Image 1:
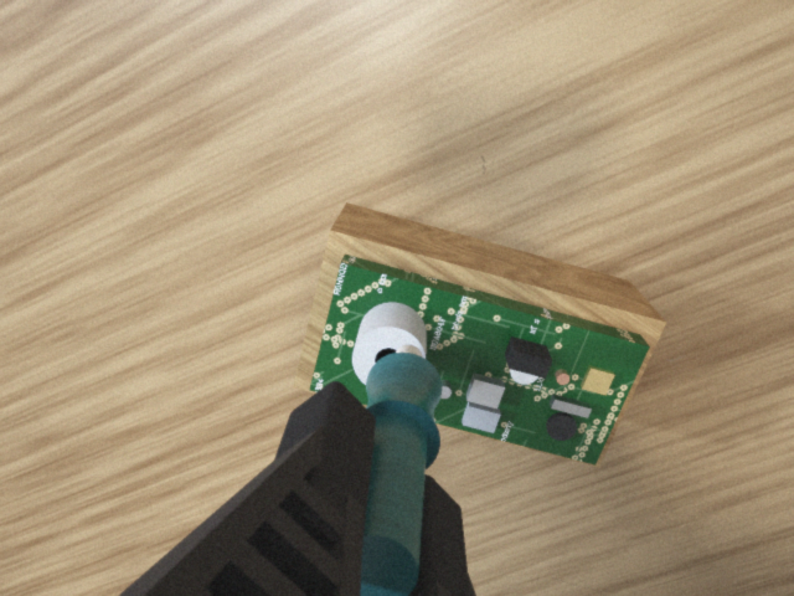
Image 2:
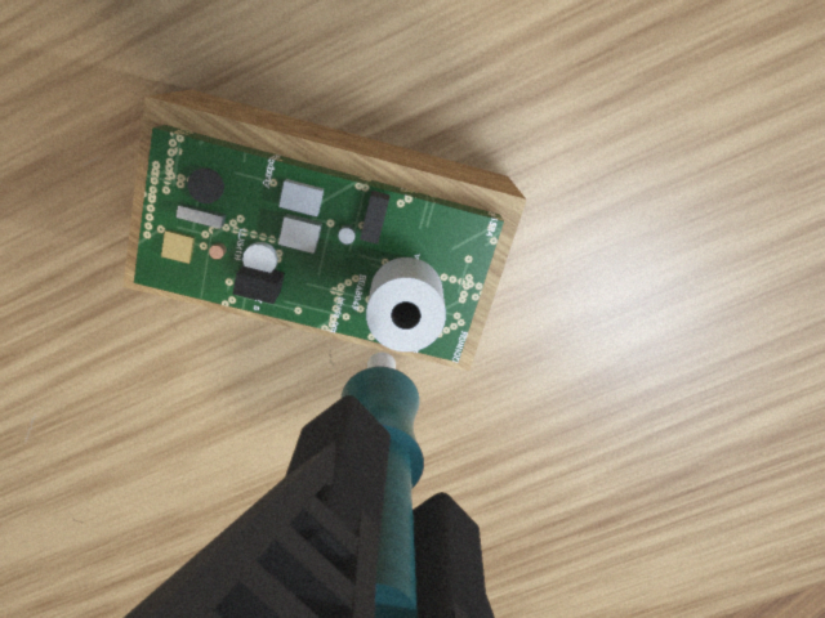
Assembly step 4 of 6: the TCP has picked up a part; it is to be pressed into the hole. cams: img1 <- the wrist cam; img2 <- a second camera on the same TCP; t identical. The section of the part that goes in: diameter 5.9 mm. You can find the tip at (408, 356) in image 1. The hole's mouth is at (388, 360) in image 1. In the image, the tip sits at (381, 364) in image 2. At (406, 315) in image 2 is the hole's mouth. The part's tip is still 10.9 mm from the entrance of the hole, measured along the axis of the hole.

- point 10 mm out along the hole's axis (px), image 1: (386, 381)
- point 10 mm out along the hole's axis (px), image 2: (405, 333)
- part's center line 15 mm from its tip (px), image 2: (380, 402)
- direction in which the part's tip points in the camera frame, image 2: [-0.03, -0.39, 0.92]
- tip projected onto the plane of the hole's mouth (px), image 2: (383, 343)
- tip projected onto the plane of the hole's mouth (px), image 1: (410, 335)
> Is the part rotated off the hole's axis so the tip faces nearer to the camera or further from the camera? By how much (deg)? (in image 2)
nearer, 2°
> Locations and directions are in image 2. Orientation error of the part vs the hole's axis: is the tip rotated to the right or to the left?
left
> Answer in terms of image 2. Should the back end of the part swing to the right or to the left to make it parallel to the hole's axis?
left
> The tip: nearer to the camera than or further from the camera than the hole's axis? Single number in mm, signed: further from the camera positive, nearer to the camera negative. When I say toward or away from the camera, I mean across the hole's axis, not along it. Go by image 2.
7
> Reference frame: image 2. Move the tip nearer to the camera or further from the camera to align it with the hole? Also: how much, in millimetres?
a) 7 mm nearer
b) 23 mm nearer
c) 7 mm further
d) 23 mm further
a
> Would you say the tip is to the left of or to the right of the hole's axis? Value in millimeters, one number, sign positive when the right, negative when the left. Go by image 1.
4
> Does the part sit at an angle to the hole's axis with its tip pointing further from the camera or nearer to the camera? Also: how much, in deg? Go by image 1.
further, 2°
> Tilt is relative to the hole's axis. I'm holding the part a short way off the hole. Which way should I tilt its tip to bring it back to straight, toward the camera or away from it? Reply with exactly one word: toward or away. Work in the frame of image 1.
toward
